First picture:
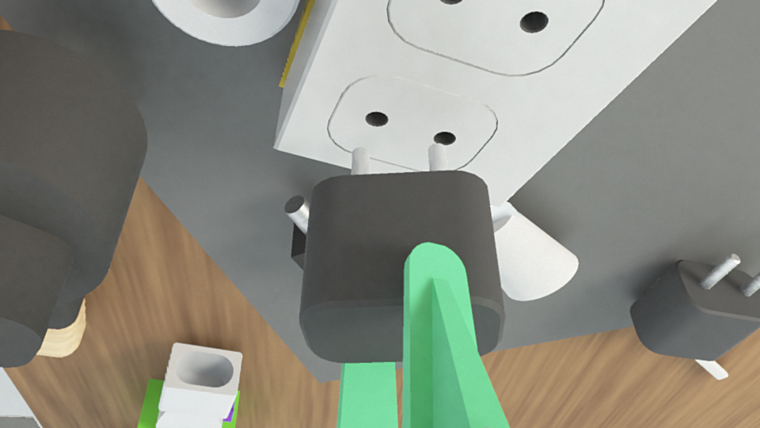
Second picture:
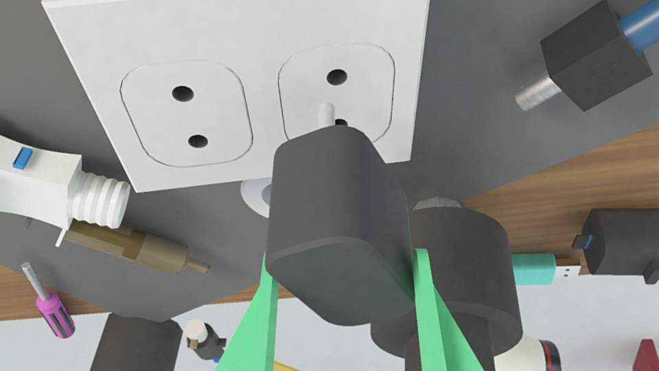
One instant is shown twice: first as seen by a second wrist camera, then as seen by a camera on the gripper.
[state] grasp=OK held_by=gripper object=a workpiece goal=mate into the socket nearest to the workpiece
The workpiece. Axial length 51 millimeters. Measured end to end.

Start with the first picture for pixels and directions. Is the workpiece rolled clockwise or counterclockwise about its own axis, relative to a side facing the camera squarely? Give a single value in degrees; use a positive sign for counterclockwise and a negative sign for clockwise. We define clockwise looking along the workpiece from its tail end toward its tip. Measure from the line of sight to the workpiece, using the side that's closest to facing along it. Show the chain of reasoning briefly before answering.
Across its tip, its midline runs from (352, 152) to (445, 147)
Square to the camera, that would run from (352, 151) to (445, 148)
So it's rolled about 2° counterclockwise
Final answer: 2

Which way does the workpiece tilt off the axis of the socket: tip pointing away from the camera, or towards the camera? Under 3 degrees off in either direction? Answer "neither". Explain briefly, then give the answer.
If it were straight, the workpiece would be seen about 53° from end-on
It's seen about 46° from end-on
Its tail end leans 53 - 46 = 7° towards the camera, so its tip points away from the camera
Final answer: away

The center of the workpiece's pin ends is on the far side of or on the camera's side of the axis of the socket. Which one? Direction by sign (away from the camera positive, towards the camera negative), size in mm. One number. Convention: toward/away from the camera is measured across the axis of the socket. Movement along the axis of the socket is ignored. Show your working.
The first picture: tip at (398, 149), socket at (411, 129)
The second picture: tip at (342, 128), socket at (337, 102)
Let g be the gap along the axis, d the offset away from the first picture's camera, and s the offset to the right in the first picture
s ≈ -3.0 mm
In the first picture it looks 5.2 mm out along the axis: 0.78 g + 0.63 d + 0.01 s = 5.2
In the second picture it looks -0.2 mm across the axis (right is positive): 0.97 d - 0.25 s = -0.2
Solving: g = 7.5 mm, d = -1.0 mm
Final answer: -1.0

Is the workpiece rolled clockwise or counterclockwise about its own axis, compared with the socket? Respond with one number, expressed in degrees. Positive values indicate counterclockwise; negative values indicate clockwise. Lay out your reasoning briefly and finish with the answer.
Across its tip, its midline runs from (352, 152) to (445, 147)
Matched to the socket, that would run from (354, 137) to (440, 161)
So it's rolled about 25° counterclockwise
Final answer: 25

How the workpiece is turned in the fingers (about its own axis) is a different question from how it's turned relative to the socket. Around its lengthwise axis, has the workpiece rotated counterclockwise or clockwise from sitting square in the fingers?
counterclockwise
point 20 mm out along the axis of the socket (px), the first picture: (409, 194)
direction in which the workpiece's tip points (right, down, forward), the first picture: [0.00, -0.78, 0.62]
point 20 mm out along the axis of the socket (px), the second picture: (347, 153)
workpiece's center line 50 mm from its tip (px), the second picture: (344, 284)
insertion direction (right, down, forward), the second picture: [-0.13, -0.77, 0.62]
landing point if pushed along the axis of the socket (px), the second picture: (338, 110)
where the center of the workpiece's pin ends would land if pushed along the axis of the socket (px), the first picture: (399, 126)

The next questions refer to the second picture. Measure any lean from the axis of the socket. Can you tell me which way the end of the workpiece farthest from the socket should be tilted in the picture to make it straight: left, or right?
Right

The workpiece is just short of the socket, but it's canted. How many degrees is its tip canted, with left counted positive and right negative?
-7°
